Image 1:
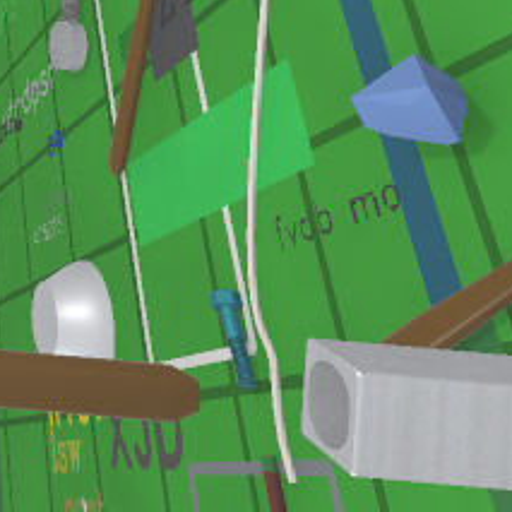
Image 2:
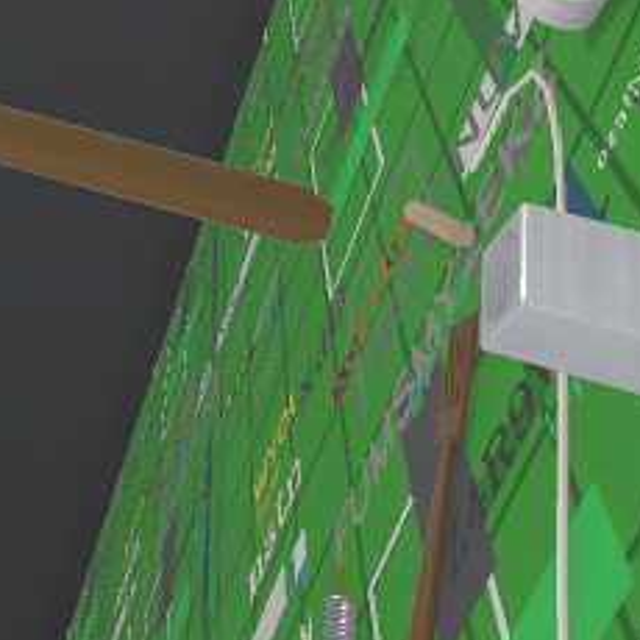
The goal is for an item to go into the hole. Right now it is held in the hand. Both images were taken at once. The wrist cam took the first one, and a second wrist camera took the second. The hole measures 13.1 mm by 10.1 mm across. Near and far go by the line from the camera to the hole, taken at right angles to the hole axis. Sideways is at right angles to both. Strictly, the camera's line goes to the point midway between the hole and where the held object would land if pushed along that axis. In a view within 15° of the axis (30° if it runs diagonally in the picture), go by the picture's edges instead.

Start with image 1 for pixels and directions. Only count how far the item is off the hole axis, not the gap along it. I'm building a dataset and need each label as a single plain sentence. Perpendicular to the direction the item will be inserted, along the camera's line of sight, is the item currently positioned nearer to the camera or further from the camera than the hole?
It is positioned nearer to the camera.
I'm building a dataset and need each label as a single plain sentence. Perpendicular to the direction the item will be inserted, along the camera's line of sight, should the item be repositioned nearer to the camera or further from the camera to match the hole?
It should be repositioned further from the camera.
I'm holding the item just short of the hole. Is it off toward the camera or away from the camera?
It's off toward the camera.
